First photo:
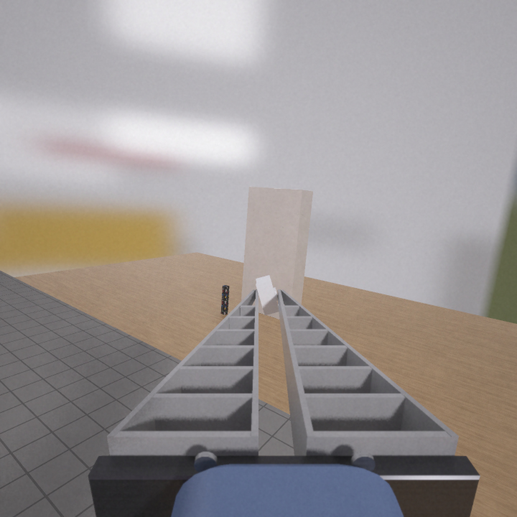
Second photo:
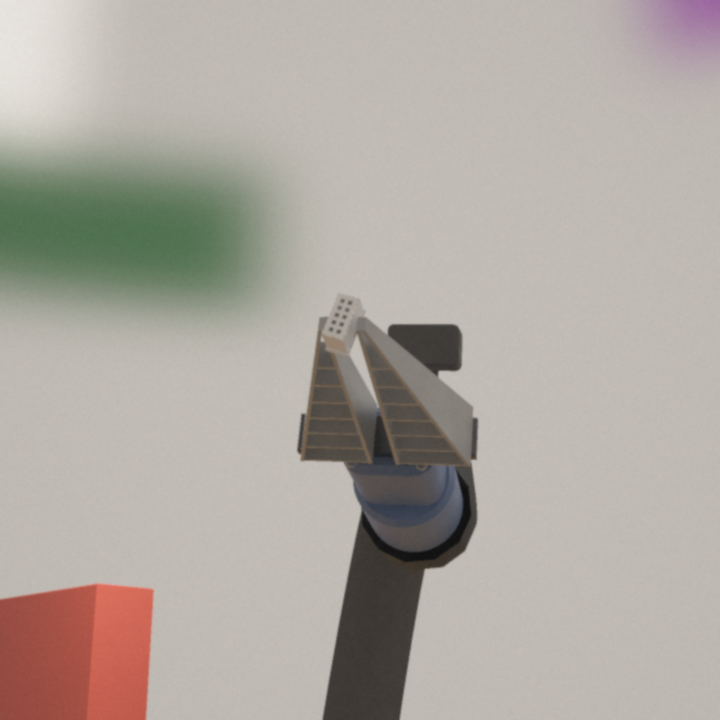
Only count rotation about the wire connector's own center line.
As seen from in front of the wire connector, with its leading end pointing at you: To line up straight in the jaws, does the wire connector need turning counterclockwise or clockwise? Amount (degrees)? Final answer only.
counterclockwise, 15 deg
